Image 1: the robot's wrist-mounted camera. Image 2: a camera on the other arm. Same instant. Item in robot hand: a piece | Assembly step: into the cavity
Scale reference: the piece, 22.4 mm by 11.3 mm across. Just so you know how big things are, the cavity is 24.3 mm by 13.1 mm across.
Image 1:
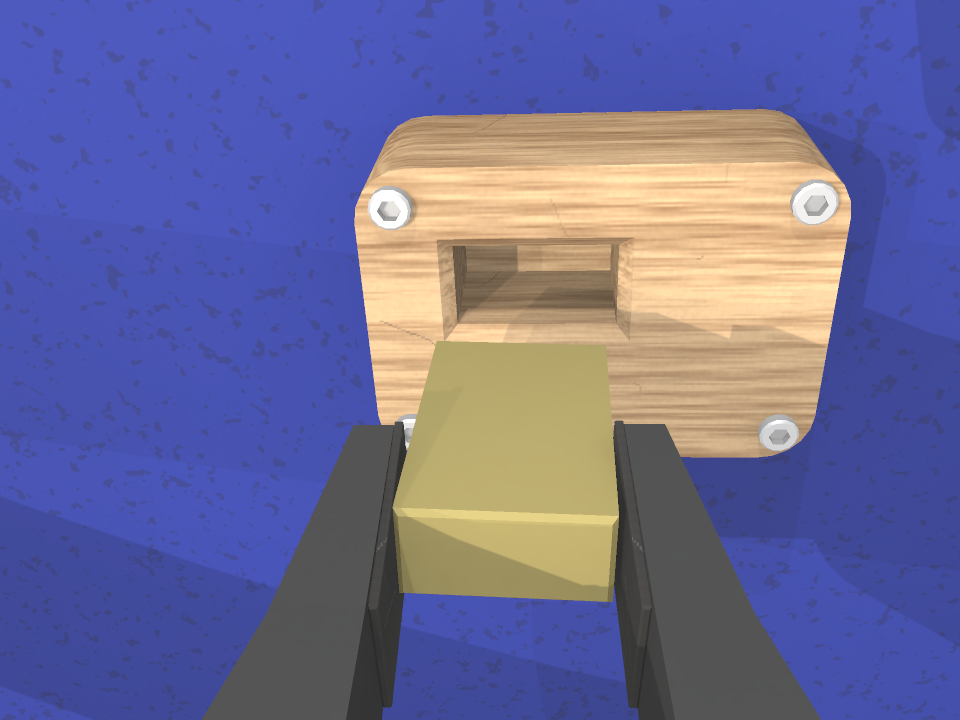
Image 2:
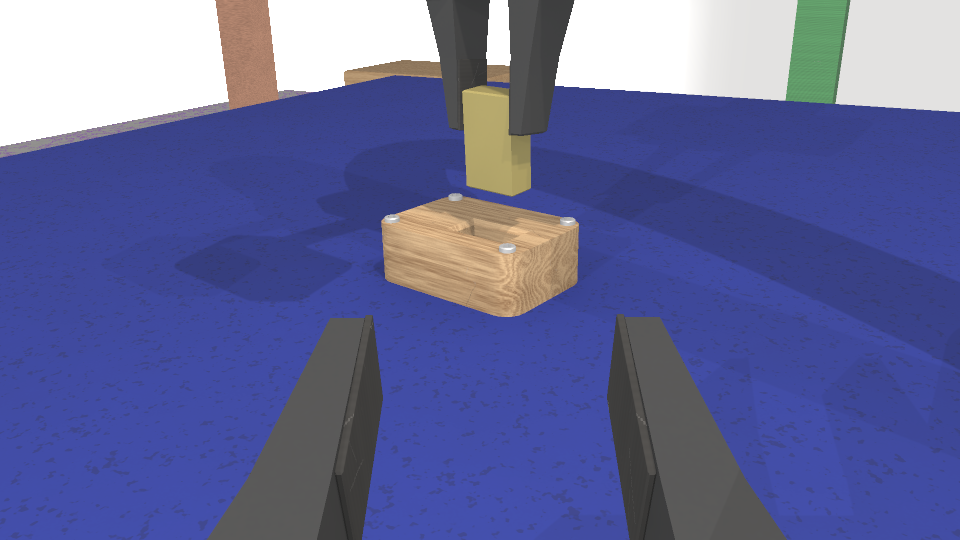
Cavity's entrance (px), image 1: (535, 291)
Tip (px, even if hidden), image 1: (520, 377)
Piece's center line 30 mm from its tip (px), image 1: (508, 515)
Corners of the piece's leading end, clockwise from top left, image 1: (442, 342), (601, 347), (597, 411), (444, 406)
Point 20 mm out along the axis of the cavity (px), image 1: (532, 363)
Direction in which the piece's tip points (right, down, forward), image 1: [0.07, -0.49, 0.87]
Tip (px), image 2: (498, 188)
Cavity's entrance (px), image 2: (487, 230)
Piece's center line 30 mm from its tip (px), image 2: (496, 109)
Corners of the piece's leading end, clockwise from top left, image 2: (469, 186), (485, 180), (528, 189), (512, 196)
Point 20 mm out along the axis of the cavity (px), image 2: (486, 179)
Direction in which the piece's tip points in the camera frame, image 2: [0.04, 0.91, 0.41]
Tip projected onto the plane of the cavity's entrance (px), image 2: (499, 227)
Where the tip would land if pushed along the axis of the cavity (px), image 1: (524, 321)
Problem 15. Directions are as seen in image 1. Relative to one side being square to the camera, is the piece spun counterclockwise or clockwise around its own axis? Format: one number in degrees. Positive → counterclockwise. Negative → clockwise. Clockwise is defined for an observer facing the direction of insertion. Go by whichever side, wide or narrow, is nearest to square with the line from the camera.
+4
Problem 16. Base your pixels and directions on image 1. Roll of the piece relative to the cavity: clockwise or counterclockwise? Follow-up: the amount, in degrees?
Clockwise, 1°
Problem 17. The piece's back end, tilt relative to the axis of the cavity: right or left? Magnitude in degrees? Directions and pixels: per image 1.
Left, 1°
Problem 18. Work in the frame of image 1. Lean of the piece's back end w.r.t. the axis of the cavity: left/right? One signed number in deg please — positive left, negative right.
+1
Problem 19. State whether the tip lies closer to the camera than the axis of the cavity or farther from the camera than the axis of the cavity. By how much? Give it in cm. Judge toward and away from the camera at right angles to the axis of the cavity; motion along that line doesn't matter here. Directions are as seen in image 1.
Farther, 0.50 cm
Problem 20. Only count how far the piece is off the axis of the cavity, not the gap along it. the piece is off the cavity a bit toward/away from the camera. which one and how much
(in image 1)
away, 5.0 mm
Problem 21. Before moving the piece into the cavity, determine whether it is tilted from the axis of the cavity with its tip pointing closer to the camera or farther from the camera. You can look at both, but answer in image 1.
Farther
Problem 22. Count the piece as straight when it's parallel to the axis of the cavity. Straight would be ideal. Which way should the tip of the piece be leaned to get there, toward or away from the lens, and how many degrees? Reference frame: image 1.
Toward the lens, 3°
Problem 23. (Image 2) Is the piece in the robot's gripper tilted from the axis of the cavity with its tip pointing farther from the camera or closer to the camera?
Farther
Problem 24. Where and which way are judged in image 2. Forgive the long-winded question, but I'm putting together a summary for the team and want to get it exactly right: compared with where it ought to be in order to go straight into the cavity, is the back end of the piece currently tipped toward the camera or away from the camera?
Toward
